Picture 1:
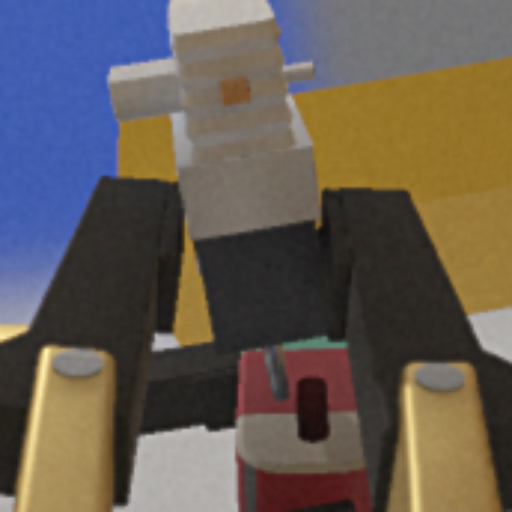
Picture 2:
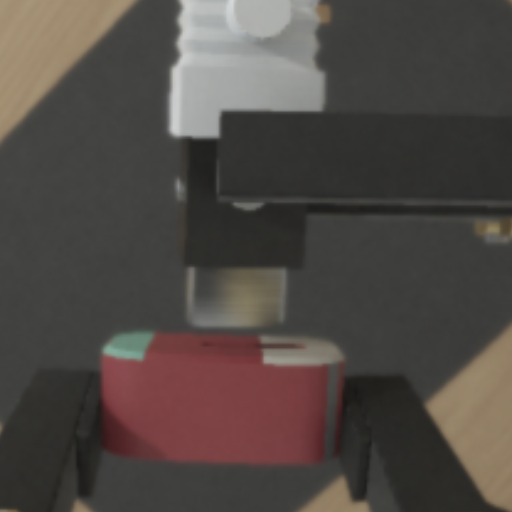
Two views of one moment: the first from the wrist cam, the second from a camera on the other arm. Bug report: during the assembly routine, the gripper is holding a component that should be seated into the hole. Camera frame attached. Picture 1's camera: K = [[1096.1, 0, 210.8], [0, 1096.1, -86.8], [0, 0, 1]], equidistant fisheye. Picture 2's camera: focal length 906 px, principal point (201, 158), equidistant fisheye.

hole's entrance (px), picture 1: (312, 408)
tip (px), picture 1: (276, 374)
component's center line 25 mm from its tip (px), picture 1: (251, 218)
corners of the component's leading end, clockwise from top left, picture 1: (263, 351), (278, 348), (290, 399), (274, 402)
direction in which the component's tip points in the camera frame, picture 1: [0.15, 0.98, 0.16]
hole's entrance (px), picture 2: (253, 345)
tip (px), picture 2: (234, 324)
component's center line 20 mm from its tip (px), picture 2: (240, 191)
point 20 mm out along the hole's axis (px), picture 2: (257, 217)
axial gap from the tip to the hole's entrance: 4.0 mm
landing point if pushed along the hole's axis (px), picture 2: (234, 350)
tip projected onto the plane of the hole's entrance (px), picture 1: (276, 397)

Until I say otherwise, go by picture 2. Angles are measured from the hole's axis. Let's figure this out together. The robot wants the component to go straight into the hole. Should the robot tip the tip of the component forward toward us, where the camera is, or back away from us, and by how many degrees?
Forward toward us, 6 degrees.

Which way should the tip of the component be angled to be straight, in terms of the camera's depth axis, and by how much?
Toward the camera, 6°

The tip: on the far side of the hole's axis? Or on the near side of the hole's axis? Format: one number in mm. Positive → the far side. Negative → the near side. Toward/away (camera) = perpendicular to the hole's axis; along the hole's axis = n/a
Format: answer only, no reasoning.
-5.1

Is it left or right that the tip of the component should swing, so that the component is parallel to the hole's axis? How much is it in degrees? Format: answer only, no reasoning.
1° right

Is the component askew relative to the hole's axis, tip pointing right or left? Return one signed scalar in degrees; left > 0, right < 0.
+1

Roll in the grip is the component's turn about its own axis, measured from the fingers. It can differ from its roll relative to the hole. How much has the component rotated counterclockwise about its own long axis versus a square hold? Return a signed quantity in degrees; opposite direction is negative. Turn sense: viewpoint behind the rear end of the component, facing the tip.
+6

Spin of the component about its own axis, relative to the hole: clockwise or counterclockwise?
counterclockwise

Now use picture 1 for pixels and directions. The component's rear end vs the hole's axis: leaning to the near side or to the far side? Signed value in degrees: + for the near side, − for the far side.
+1

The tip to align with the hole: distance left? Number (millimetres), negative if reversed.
-5.0
